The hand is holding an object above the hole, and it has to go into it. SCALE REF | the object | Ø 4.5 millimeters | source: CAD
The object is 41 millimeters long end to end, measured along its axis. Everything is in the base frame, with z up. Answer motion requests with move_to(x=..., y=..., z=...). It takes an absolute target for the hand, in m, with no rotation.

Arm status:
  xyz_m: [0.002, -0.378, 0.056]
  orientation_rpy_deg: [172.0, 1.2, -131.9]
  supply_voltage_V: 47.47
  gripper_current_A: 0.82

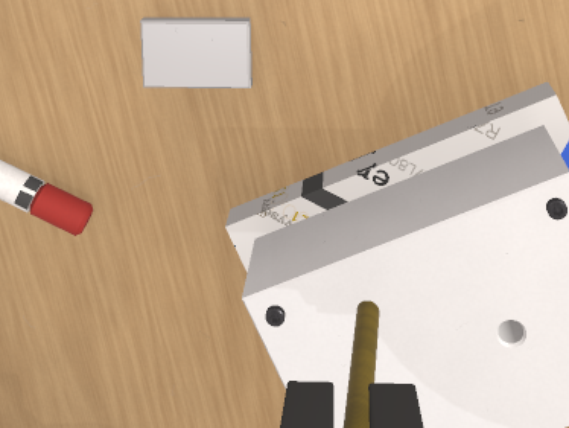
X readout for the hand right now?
0.002
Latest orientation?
[172.0, 1.2, -131.9]
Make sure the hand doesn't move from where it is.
move_to(x=0.002, y=-0.378, z=0.056)
